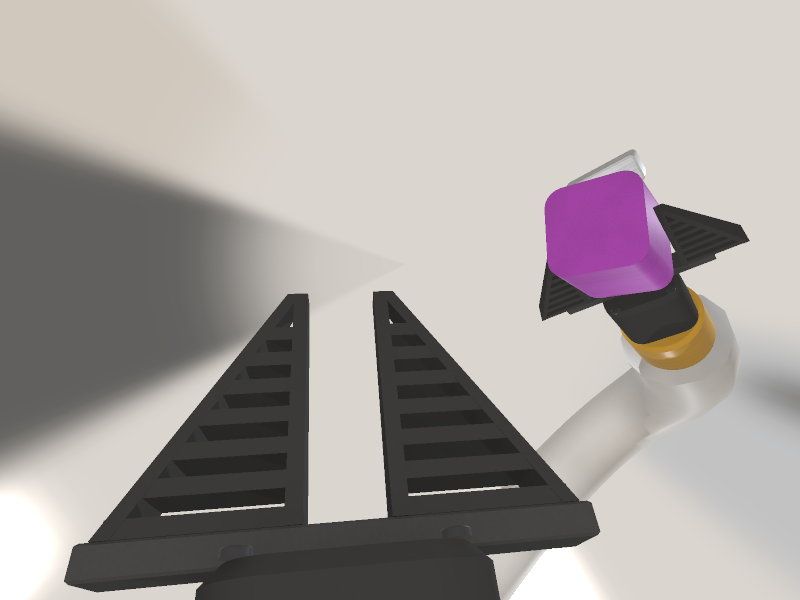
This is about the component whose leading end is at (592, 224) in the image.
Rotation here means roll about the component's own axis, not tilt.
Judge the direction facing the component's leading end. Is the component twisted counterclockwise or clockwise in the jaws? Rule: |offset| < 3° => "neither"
clockwise
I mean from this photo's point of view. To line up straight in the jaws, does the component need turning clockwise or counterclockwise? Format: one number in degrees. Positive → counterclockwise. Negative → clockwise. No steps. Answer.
+15
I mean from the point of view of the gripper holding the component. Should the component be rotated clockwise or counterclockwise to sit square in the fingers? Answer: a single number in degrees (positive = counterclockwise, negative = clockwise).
-15
